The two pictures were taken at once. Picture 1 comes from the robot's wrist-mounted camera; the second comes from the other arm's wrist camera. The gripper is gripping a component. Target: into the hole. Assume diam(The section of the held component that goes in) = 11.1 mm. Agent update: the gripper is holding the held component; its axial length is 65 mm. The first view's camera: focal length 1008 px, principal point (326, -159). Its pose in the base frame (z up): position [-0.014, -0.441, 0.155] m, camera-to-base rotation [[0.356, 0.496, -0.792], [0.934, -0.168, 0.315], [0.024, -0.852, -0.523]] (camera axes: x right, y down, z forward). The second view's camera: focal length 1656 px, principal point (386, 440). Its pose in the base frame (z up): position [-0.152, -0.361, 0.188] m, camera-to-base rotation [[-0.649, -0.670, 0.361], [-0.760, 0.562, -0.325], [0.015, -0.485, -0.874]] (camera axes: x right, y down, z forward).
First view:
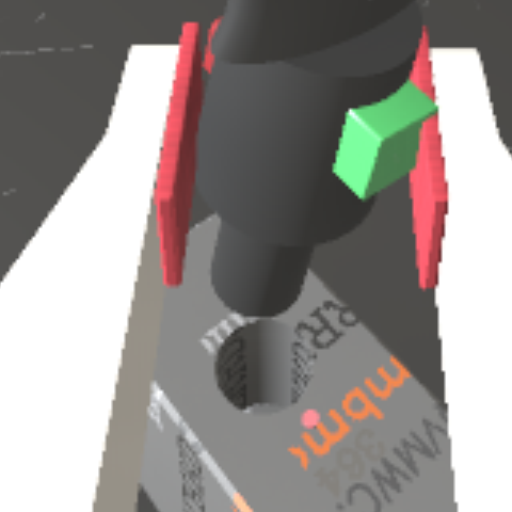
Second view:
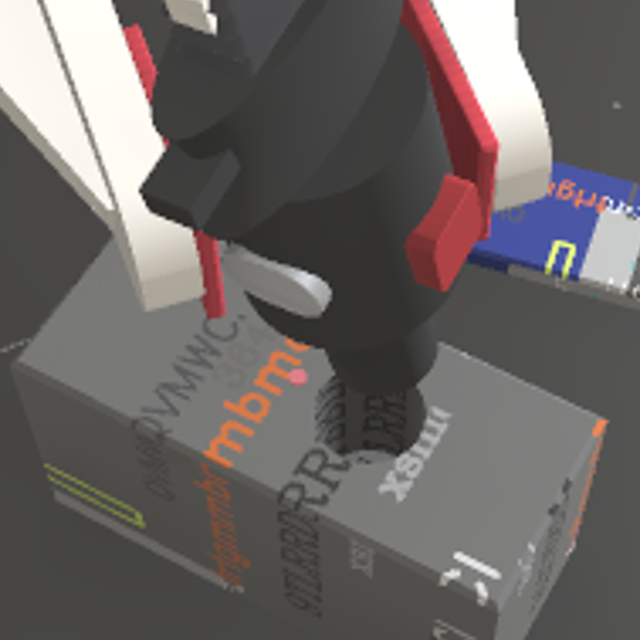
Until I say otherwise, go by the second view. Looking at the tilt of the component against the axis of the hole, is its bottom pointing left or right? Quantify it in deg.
9° right
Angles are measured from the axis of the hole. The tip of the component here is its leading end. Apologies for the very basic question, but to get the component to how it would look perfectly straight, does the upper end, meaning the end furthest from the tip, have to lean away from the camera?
Yes
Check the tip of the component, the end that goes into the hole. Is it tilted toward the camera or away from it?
Away from it
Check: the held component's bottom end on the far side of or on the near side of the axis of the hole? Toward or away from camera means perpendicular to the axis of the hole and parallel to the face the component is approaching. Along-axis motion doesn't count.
Near side
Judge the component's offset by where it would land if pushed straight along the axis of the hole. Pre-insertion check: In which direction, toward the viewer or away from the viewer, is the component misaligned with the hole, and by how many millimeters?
Toward the viewer, 1.3 mm
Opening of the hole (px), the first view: (263, 365)
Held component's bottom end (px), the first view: (256, 277)
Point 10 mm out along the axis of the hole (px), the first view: (263, 316)
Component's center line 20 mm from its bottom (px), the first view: (286, 161)
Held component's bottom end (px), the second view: (384, 349)
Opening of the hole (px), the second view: (369, 413)
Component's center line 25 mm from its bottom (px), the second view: (341, 214)
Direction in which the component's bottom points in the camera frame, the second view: [0.15, 0.41, 0.90]
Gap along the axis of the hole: 15.0 mm
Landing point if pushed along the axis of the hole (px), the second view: (382, 423)
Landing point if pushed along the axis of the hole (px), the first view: (257, 352)
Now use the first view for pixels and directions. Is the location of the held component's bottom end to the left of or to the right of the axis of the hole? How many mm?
0.7 mm left
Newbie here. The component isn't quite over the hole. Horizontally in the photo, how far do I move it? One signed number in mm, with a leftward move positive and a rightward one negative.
-0.7 mm
